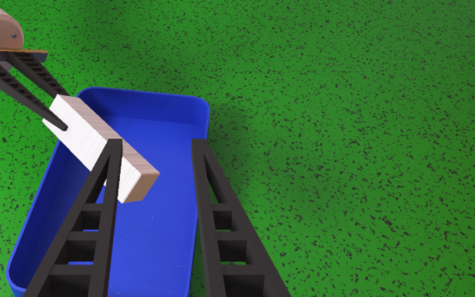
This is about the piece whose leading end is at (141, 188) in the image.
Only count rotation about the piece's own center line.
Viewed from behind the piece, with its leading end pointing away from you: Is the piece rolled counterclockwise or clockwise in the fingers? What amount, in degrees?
Counterclockwise, 9°
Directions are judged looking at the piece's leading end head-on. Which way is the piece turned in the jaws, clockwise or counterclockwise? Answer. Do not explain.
Clockwise
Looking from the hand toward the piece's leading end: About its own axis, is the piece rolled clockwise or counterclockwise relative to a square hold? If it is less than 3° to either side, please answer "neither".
Counterclockwise
